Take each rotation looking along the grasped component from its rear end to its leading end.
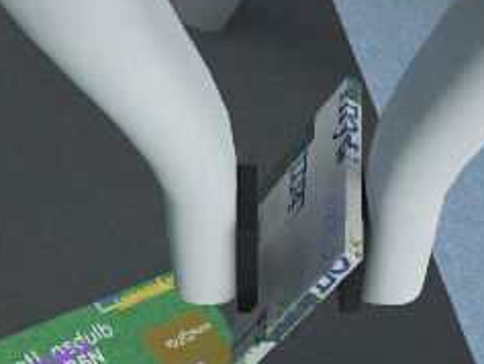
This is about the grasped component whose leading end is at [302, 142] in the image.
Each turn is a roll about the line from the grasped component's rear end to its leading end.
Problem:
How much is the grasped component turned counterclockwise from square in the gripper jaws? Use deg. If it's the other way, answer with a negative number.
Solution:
-31
